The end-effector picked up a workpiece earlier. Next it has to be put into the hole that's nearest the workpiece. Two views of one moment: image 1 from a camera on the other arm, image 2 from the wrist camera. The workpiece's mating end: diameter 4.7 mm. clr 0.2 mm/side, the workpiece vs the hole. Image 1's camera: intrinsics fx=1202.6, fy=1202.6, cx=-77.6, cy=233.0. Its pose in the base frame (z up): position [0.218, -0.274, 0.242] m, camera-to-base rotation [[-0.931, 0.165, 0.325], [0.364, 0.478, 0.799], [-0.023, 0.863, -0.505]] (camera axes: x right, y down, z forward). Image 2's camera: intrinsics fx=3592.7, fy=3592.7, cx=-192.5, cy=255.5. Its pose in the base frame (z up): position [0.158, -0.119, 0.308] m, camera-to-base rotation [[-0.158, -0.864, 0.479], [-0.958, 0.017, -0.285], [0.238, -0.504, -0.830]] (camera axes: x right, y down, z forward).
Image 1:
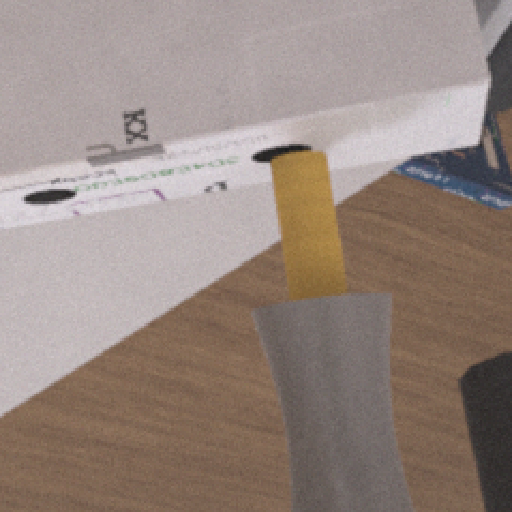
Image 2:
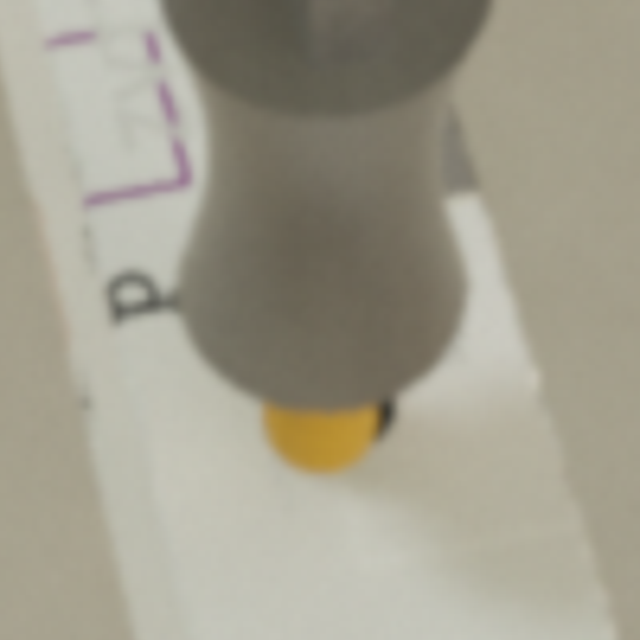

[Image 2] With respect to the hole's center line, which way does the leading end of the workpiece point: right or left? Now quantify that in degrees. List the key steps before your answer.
Leading end at [320, 426]
30 mm back along its center line: [323, 50]
If it were straight, that would be at [385, 53]
The difference has a component of 61.1 px left
At about 28.78 px/mm, that's 61.1 / 28.78 = 2.1 mm
Its back end leans asin(2.1 / 30) = 4° that way, so its leading end points right
Answer: 4° right
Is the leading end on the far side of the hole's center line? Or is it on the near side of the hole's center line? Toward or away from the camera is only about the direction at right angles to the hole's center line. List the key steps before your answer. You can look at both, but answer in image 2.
Image 2: leading end at [320, 426], hole at [338, 399]
Image 1: leading end at [297, 157], hole at [281, 153]
Let g be the gap along the axis, d the offset away from image 2's camera, and s the offset to the right in image 2
s ≈ -0.6 mm
In image 2 it looks -1.3 mm out along the axis: 0.45 g + 0.89 d = -1.3
In image 1 it looks 0.6 mm out along the axis: 0.96 g - 0.1 d - 0.26 s = 0.6
Solving: g = 0.3 mm, d = -1.6 mm
Answer: near side
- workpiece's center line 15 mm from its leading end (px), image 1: [324, 331]
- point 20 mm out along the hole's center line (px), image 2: [381, 164]
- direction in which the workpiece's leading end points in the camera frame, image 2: [0.12, 0.48, 0.87]
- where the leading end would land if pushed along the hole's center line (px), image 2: [319, 429]
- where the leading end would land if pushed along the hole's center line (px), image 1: [297, 154]
